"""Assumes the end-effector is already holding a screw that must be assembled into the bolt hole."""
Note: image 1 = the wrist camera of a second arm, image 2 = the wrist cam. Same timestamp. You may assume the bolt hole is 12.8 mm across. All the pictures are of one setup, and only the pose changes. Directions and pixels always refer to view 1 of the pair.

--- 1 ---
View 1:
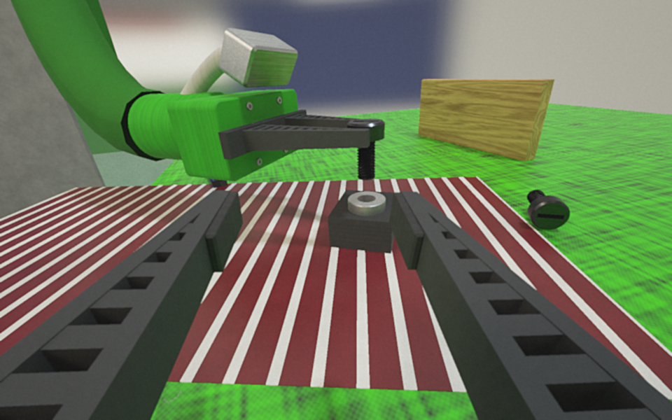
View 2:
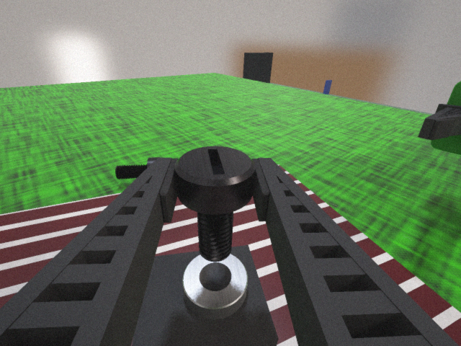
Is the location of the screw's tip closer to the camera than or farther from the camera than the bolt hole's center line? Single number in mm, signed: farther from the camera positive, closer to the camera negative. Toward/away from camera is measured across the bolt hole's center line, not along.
0.0
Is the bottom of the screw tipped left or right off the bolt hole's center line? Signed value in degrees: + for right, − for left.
0.0
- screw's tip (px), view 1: (366, 177)
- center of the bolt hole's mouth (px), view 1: (366, 198)

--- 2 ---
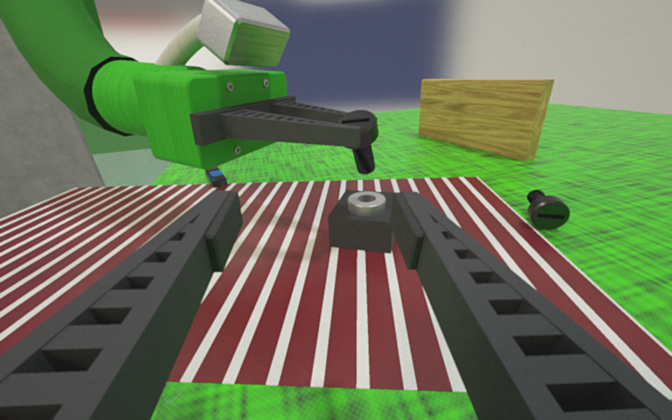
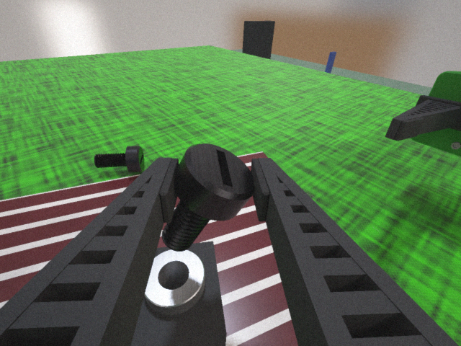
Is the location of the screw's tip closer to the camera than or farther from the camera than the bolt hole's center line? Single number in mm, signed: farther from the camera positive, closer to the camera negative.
-3.5
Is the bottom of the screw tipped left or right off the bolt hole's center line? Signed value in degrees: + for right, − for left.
9.2
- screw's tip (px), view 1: (366, 168)
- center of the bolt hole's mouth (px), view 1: (366, 198)

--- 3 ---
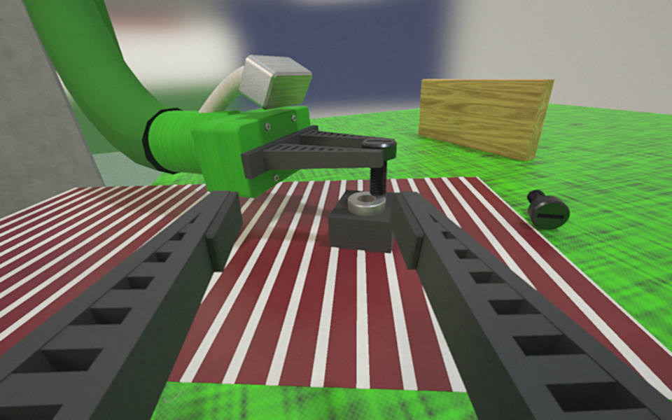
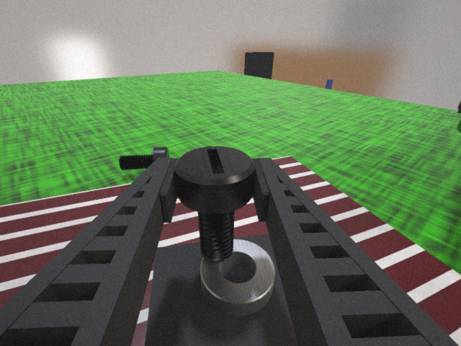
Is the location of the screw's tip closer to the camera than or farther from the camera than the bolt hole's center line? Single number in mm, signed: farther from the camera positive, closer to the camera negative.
5.0
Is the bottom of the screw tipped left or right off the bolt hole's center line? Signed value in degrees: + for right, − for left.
-0.7
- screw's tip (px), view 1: (377, 193)
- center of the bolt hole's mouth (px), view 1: (366, 198)
